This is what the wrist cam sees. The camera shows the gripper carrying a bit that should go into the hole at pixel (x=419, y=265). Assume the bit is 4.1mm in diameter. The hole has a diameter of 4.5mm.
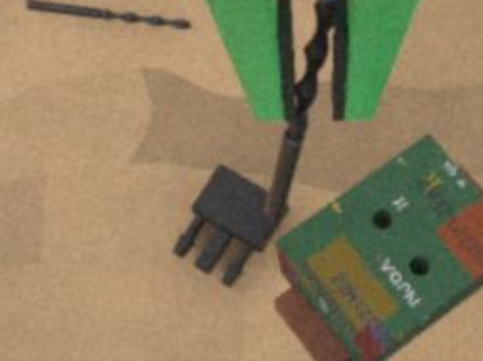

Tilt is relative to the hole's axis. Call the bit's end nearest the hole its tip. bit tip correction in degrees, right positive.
8

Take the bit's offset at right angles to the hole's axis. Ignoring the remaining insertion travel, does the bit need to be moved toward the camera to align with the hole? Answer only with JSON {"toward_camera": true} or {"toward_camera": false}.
{"toward_camera": true}

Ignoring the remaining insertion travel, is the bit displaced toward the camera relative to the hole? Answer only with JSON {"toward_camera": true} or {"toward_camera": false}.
{"toward_camera": false}

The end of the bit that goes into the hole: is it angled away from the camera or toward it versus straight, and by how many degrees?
Toward the camera, 12°

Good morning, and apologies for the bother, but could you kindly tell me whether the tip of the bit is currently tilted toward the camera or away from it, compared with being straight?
Toward

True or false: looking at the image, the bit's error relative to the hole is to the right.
False

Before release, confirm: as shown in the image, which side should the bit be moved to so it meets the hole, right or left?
Right
